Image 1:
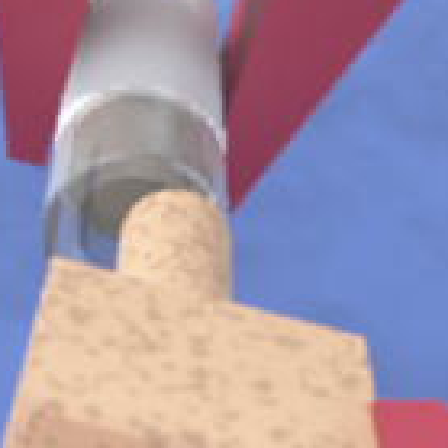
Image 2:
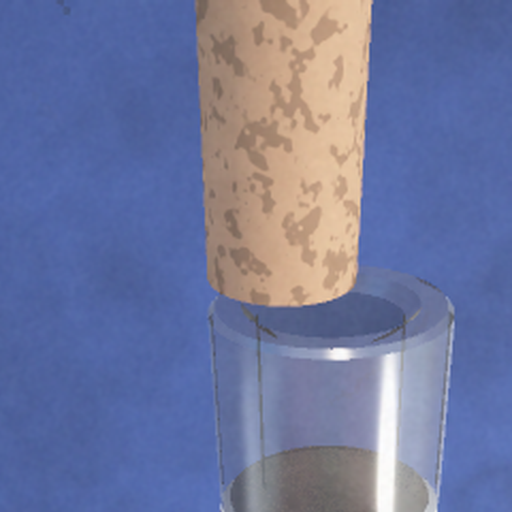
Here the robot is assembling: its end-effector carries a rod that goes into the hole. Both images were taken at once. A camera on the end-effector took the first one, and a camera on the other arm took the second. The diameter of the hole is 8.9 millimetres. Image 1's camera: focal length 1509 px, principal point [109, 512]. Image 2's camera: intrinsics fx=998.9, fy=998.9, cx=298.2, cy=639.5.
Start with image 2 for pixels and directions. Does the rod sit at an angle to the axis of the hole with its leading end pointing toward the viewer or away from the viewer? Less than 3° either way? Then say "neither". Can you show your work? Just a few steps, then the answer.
If it were straight, the rod would be seen about 71° from end-on
It's seen about 69° from end-on
Its rear end leans 71 - 69 = 2° toward the viewer, so its leading end points away from the viewer
Answer: neither
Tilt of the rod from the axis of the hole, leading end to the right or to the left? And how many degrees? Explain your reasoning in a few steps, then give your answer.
Leading end at [282, 276]
10 mm back along its center line: [283, 74]
If it were straight, that would be at [277, 72]
The difference has a component of 5.6 px to the right
At about 20.23 px/mm, that's 5.6 / 20.23 = 0.3 mm
Its rear end leans asin(0.3 / 10) = 2° that way, so its leading end points to the left
Answer: Left, 2°
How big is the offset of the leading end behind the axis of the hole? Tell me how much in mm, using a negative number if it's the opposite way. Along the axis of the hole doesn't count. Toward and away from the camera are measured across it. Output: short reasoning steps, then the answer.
Image 2: leading end at [282, 276], hole at [330, 302]
Image 1: leading end at [175, 241], hole at [134, 240]
Let g be the gap along the axis, d the offset away from image 2's camera, and s the offset to the right in image 2
s ≈ -2.8 mm
In image 2 it looks 1.4 mm out along the axis: 0.94 g + 0.34 d + 0.01 s = 1.4
In image 1 it looks -0.1 mm out along the axis: 0.46 g + 0.87 d - 0.17 s = -0.1
Solving: g = 2.2 mm, d = -1.8 mm
Answer: -1.8
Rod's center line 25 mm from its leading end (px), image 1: [166, 410]
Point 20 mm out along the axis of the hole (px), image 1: [126, 378]
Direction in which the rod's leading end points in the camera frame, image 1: [0.06, -0.57, 0.82]
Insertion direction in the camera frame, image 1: [0.04, -0.61, 0.79]
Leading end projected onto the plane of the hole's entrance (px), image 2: [282, 314]
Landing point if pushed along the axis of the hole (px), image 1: [175, 227]
